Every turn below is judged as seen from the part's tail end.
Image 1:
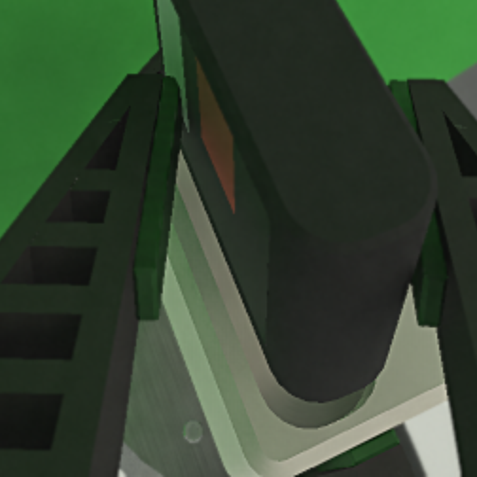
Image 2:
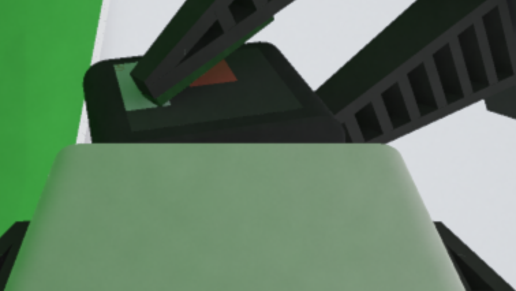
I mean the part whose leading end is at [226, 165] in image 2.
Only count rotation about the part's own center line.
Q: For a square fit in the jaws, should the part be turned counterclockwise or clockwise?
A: clockwise

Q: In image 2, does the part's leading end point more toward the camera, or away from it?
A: toward
